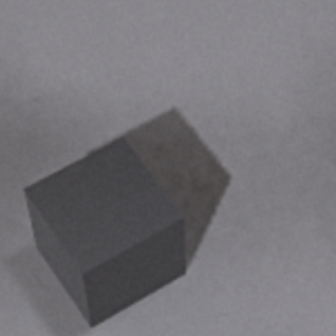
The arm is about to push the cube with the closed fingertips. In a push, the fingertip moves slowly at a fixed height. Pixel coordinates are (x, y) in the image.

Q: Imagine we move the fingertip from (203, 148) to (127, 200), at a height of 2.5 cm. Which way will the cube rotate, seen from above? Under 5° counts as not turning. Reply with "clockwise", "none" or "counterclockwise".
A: none
